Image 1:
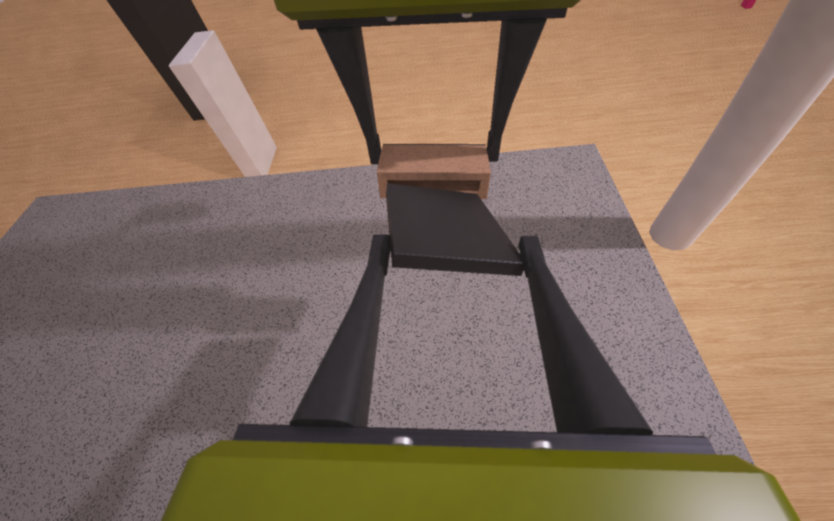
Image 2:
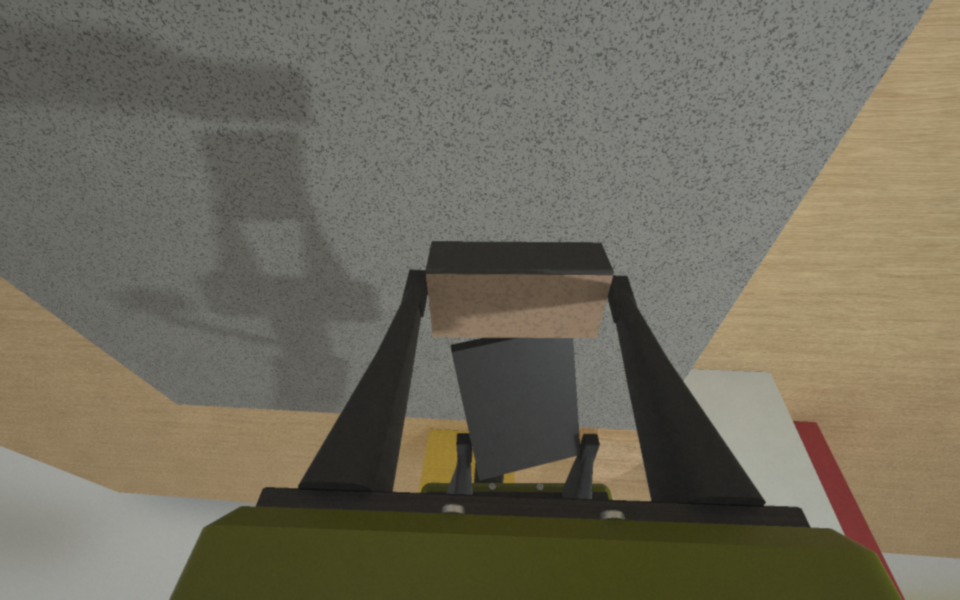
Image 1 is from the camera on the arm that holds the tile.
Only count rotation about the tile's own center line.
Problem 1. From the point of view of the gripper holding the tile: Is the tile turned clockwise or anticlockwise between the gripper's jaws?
clockwise
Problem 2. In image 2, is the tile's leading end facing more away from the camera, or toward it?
toward
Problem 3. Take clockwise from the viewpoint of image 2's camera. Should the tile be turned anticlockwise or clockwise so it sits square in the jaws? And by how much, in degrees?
10° clockwise
